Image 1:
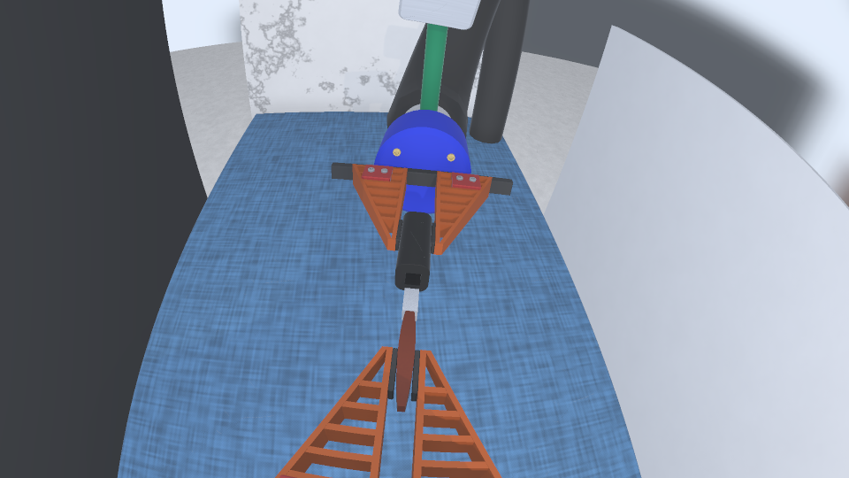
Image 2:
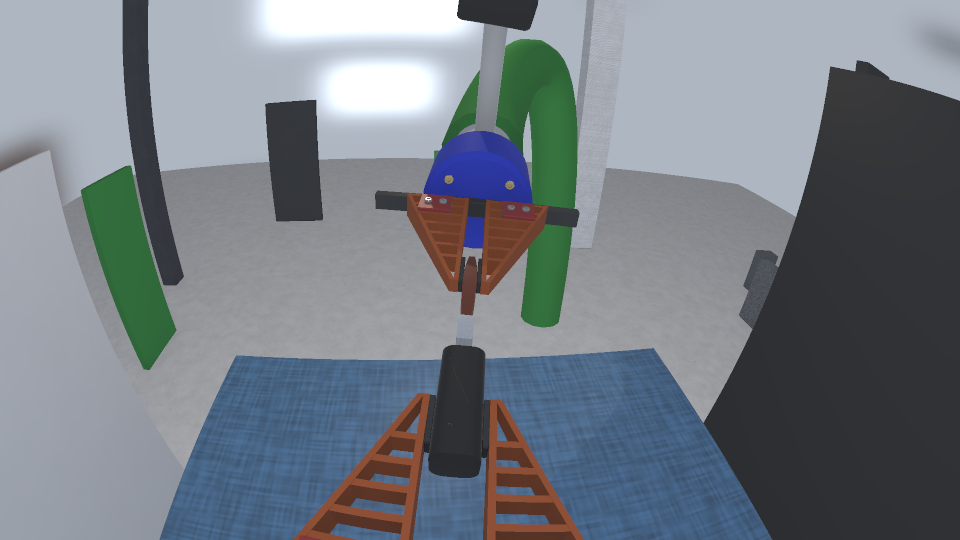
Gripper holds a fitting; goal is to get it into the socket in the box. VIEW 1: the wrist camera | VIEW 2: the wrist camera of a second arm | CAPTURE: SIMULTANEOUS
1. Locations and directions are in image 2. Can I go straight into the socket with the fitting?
Yes. It's lined up and straight, so push it straight in.
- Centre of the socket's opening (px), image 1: (412, 279)
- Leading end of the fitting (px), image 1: (411, 293)
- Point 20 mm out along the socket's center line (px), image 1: (409, 313)
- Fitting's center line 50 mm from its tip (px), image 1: (401, 400)
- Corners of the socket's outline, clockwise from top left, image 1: (405, 272), (421, 274), (420, 285), (404, 284)
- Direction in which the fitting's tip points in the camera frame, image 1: [0.04, -0.60, 0.80]
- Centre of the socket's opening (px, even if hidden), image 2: (462, 361)
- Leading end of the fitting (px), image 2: (463, 343)
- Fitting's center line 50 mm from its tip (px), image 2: (471, 263)
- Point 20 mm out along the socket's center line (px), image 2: (465, 322)
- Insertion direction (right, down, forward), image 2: [-0.04, 0.59, -0.80]
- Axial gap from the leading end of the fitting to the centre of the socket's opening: 8.5 mm
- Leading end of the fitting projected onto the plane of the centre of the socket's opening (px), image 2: (462, 361)
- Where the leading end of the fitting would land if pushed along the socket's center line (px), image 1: (412, 279)

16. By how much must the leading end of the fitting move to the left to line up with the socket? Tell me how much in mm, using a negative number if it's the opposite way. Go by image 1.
0.0
